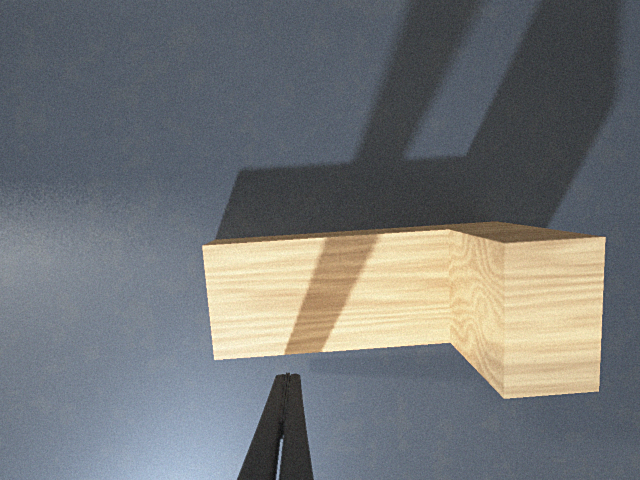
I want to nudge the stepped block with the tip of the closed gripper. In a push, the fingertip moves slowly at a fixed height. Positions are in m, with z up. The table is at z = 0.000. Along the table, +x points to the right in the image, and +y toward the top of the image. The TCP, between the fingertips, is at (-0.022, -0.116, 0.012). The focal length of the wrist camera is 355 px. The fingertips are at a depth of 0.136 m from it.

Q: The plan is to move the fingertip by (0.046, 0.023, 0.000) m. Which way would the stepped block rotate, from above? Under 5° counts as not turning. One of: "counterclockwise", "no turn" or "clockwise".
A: no turn

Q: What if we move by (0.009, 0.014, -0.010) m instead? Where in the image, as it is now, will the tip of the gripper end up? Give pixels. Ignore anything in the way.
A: (310, 334)

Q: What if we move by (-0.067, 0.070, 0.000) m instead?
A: (95, 196)

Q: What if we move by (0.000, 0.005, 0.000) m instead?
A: (288, 367)

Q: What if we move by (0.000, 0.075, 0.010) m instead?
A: (283, 179)

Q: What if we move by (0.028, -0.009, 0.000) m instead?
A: (361, 400)
